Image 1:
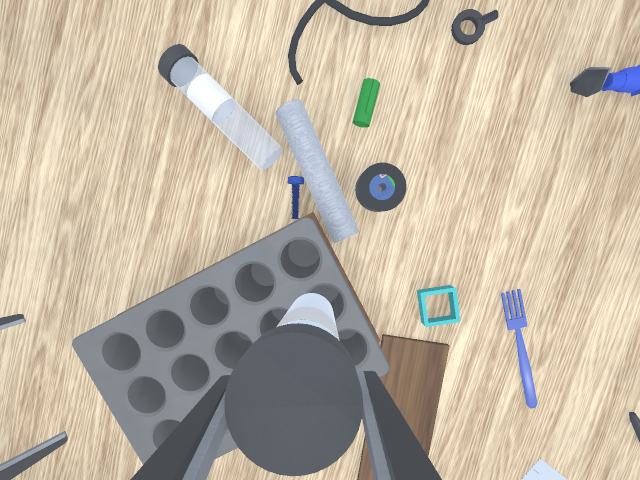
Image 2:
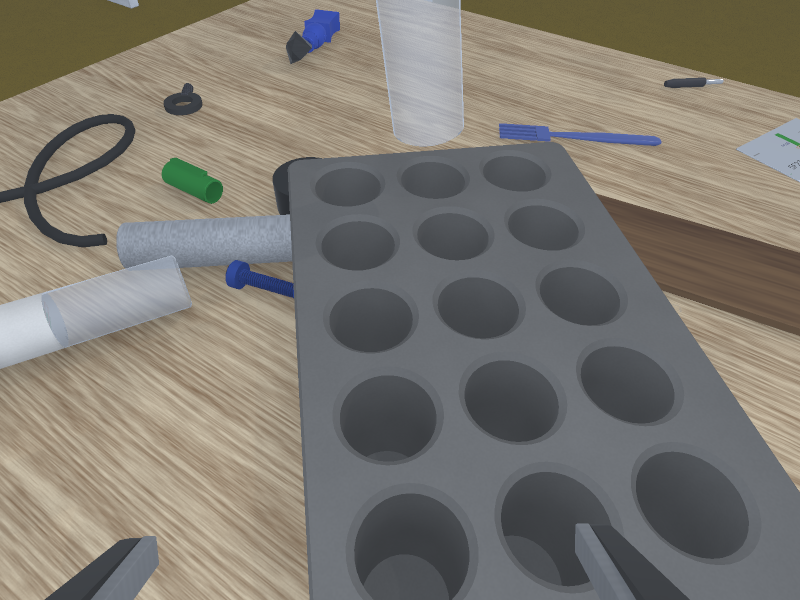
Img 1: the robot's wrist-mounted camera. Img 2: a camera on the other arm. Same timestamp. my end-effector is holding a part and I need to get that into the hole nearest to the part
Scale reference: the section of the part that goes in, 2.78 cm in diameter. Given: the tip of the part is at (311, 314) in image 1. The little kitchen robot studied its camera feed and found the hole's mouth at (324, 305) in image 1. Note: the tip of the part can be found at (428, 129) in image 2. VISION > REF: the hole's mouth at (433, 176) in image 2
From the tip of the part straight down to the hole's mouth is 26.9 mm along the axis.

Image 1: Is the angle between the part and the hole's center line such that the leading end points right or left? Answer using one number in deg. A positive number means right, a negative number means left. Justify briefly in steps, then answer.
Leading end at (311, 314)
50 mm back along its center line: (307, 333)
If it were straight, that would be at (308, 348)
The difference has a component of 1.1 px left
At about 2.12 px/mm, that's 1.1 / 2.12 = 0.5 mm
Its tail end leans asin(0.5 / 50) = 1° that way, so its leading end points right
Answer: 1

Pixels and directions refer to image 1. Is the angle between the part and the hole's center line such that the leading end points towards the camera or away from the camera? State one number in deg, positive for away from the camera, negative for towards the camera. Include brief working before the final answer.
If it were straight, the part would be seen about 18° from end-on
It's seen about 10° from end-on
Its tail end leans 18 - 10 = 8° towards the camera, so its leading end points away from the camera
Answer: 8
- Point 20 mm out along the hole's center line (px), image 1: (324, 313)
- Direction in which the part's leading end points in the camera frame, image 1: [0.01, 0.07, 1.00]
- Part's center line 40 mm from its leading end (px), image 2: (419, 21)
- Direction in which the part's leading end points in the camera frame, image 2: [0.11, 0.69, 0.71]
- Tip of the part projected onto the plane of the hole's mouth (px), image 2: (424, 186)
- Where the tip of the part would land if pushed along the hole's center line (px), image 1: (312, 303)

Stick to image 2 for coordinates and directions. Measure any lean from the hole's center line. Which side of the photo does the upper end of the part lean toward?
The left.
